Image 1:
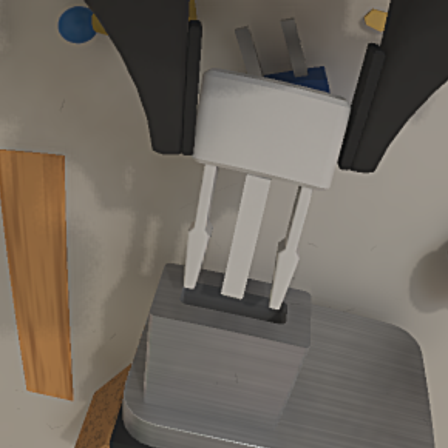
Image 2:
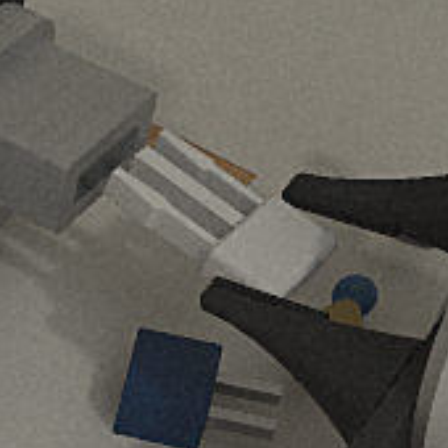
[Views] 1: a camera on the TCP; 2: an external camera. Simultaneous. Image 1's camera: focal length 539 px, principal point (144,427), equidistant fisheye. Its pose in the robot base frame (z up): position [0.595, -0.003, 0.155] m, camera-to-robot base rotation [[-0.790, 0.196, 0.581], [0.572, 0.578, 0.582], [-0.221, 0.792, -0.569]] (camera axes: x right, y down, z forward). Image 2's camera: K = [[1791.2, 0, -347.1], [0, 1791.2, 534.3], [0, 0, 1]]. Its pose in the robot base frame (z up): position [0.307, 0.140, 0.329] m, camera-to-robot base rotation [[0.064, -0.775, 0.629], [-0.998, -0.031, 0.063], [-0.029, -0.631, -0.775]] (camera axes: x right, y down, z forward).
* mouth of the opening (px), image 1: (234,302)
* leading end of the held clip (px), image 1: (232,290)
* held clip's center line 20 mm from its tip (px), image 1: (251,208)
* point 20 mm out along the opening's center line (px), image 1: (250,232)
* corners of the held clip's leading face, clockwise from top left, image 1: (188,273), (280,295), (279,310), (183,286)
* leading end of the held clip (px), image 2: (134,160)
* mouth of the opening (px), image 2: (106,163)
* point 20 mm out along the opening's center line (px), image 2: (181,200)
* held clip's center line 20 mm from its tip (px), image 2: (204,211)
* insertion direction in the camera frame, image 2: [-0.74, -0.51, 0.44]
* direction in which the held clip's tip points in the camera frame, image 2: [-0.71, -0.64, 0.29]
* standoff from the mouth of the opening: 6.1 mm
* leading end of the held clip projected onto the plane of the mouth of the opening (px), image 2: (111,149)
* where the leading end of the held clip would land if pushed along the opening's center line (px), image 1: (228,310)
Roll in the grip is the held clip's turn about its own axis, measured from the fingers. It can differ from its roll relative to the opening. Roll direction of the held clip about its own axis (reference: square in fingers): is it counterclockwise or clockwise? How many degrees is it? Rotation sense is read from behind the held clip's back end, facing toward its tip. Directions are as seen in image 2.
11.4 degrees clockwise
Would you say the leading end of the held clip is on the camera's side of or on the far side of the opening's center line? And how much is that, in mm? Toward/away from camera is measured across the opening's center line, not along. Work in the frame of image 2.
1.5 mm to the camera's side
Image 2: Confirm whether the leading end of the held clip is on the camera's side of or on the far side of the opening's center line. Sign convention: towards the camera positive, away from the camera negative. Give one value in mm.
1.5
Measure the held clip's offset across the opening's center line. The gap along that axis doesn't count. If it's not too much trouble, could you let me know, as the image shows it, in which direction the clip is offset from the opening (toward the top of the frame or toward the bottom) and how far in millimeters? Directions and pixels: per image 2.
Toward the top of the frame, 3.3 mm
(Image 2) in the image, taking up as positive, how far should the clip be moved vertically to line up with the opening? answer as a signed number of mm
-3.3 mm
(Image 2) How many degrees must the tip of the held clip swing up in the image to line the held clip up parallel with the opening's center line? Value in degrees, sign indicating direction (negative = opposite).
-9.3
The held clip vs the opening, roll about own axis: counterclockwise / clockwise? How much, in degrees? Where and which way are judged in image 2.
1.8 degrees clockwise
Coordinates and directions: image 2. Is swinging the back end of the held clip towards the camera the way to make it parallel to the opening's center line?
yes
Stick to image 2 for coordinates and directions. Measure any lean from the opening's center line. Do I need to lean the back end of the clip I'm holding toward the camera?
Yes.
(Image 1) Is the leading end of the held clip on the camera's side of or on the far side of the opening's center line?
camera's side
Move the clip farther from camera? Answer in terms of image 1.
Yes
